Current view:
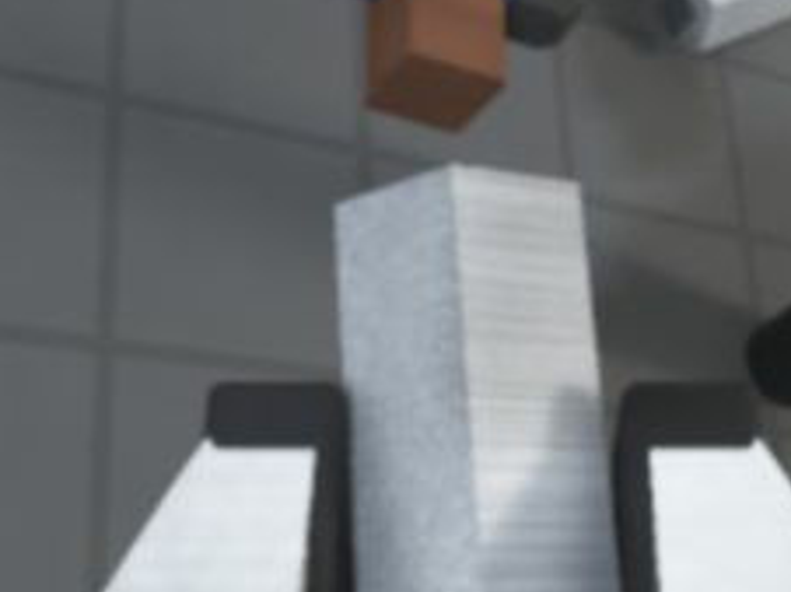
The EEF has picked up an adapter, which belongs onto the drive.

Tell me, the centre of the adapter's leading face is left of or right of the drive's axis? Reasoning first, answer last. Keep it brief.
Leading end at (461, 218), drive at (434, 95)
Gap along the axis ≈ 12.0 mm
Pushed straight on, it lands at (458, 95)
Its miss has a component of 23.5 px right
Scale that way ≈ 11.49 px/mm
Offset = 23.5 / 11.49 = 2.0 mm
=> Right

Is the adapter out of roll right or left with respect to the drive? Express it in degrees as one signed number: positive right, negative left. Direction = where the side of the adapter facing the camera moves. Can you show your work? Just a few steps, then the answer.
Across its leading end, its midline runs from (342, 203) to (568, 232)
Matched to the drive, that would run from (345, 201) to (565, 234)
So it's rolled about 3° left
=> -3

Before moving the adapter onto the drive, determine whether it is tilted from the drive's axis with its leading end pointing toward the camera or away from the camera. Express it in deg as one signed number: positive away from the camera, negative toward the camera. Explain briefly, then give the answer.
If it were straight, the adapter would be seen about 62° from end-on
It's seen about 68° from end-on
Its tail end leans 68 - 62 = 6° away from the camera, so its leading end points toward the camera
=> -6

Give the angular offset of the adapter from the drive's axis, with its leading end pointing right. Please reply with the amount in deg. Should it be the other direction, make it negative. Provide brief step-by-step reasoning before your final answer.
Leading end at (461, 218)
30 mm back along its center line: (488, 575)
If it were straight, that would be at (468, 569)
The difference has a component of 20.6 px right
At about 12.95 px/mm, that's 20.6 / 12.95 = 1.6 mm
Its tail end leans asin(1.6 / 30) = 3° that way, so its leading end points left
=> -3

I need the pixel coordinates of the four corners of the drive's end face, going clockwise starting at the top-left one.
(410, 51), (509, 82), (456, 134), (362, 107)

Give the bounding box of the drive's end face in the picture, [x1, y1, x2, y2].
[362, 51, 509, 134]

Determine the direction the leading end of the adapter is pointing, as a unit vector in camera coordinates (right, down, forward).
[-0.08, -0.97, 0.25]
